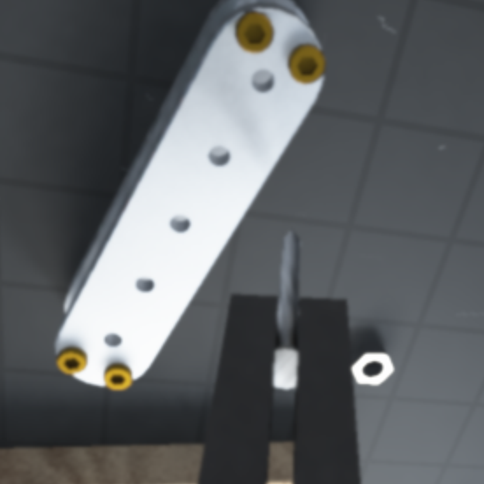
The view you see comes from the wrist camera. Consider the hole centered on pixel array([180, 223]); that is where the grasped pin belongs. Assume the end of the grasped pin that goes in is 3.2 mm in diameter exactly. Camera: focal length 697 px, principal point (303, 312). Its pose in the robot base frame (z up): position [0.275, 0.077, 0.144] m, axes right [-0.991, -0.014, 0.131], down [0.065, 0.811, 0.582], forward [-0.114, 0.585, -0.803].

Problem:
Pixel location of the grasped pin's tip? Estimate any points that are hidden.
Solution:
(292, 230)

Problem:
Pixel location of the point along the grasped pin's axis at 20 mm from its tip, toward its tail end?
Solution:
(289, 285)

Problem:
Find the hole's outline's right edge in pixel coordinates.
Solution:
(190, 222)

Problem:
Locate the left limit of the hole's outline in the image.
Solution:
(169, 225)

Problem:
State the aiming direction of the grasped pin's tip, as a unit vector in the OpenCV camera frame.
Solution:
[0.01, -0.56, 0.83]

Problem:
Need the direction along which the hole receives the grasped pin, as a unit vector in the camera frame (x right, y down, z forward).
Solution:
[-0.13, -0.58, 0.80]

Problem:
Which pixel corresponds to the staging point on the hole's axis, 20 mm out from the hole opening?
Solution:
(178, 278)

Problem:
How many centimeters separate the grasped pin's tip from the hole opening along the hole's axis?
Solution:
0.71 cm

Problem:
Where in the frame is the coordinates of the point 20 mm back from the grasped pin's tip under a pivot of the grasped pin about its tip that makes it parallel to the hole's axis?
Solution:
(306, 287)

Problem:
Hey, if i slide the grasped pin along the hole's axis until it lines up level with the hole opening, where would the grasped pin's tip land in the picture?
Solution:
(288, 212)

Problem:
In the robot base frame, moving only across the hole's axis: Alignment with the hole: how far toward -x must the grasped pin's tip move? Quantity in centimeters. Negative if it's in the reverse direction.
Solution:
-2.15

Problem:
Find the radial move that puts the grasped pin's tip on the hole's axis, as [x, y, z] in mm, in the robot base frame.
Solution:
[21.5, 1.3, 0.0]

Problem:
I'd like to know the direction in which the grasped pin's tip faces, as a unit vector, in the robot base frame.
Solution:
[-0.14, 0.03, -0.99]

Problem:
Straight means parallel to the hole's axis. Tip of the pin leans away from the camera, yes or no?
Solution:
Yes

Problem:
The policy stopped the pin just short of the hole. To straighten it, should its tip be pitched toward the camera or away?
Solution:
Its tip should be pitched toward the camera.

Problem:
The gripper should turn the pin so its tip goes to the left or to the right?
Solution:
So the tip goes to the left.

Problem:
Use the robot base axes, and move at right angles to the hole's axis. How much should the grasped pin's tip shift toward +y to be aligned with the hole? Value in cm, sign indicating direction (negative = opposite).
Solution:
0.13

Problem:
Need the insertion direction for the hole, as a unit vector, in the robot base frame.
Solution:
[0.00, 0.00, -1.00]

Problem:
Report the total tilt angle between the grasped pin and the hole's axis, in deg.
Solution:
8°
